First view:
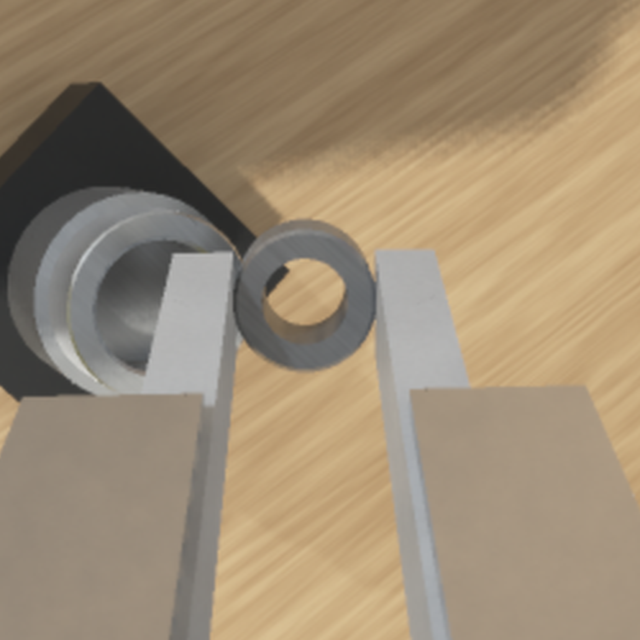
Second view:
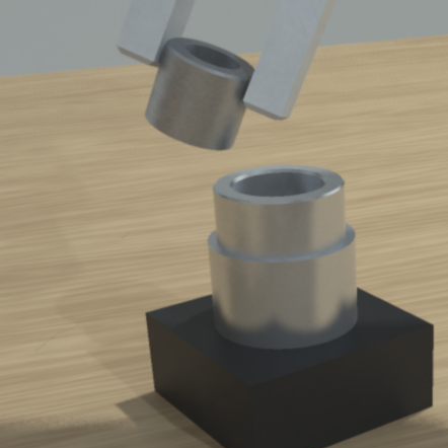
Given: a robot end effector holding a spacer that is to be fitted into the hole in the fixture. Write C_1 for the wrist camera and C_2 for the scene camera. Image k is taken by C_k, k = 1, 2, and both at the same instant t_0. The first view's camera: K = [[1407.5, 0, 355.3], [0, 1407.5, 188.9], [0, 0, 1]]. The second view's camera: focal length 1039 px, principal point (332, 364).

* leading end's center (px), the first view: (304, 285)
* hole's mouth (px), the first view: (162, 306)
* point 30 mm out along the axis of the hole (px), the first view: (236, 337)
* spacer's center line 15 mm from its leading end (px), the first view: (304, 301)
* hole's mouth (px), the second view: (278, 182)
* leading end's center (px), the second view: (189, 128)
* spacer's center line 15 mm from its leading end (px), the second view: (212, 57)
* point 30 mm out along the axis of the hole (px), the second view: (270, 31)
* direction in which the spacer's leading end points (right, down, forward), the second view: [-0.36, 0.81, 0.46]
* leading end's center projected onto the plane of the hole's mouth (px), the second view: (195, 185)
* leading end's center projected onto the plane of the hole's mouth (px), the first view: (273, 276)
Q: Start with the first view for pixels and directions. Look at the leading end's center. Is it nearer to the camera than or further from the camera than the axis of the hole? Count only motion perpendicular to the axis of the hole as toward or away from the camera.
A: further
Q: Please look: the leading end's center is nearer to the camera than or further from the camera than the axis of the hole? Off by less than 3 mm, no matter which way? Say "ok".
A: further
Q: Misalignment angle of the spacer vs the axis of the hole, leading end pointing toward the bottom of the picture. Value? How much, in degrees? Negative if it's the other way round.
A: -9
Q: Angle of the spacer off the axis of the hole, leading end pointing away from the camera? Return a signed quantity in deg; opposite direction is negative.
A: 21
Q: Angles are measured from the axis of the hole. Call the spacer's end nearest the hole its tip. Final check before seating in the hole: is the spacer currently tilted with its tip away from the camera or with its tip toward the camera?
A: It is tilted with its tip 21° away from the camera.
